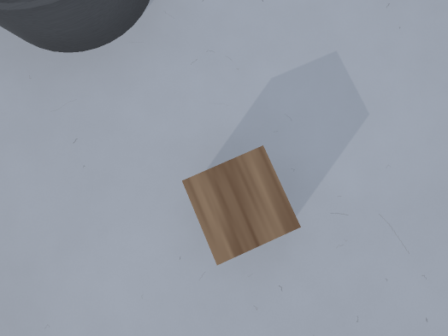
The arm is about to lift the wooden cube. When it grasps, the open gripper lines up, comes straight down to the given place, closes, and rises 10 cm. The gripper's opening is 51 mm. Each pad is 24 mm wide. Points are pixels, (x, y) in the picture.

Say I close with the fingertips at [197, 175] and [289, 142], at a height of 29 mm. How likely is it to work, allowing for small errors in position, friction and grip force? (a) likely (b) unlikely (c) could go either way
b
